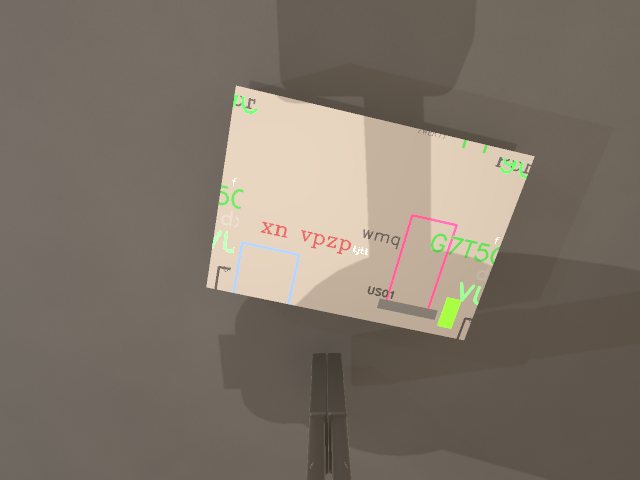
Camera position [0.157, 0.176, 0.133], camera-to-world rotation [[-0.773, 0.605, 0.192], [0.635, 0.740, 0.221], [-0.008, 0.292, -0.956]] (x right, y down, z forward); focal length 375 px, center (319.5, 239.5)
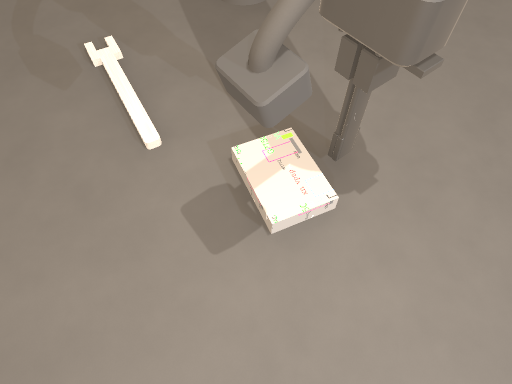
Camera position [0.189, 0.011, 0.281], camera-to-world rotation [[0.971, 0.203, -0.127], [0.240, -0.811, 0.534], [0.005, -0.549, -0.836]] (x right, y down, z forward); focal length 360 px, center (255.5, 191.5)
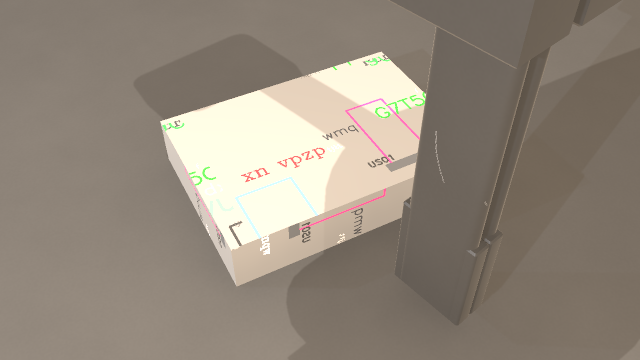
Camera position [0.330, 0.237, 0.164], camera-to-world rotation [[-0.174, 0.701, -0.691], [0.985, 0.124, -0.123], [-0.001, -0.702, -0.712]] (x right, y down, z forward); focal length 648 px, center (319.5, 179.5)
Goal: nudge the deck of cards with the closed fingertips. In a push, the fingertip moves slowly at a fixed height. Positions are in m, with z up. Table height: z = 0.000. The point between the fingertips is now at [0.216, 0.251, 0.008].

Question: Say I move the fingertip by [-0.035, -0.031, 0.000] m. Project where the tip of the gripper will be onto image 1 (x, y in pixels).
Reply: [347, 269]

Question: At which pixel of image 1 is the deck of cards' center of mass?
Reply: [358, 218]

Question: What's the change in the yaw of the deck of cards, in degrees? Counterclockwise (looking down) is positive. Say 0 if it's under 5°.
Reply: 0
